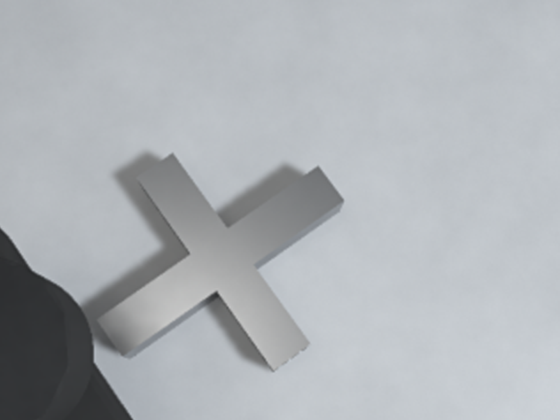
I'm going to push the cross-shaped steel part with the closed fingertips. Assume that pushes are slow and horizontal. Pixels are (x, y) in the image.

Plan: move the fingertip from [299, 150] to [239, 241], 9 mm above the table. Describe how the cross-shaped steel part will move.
It slides, and turns clockwise by about 15° (seen from above).
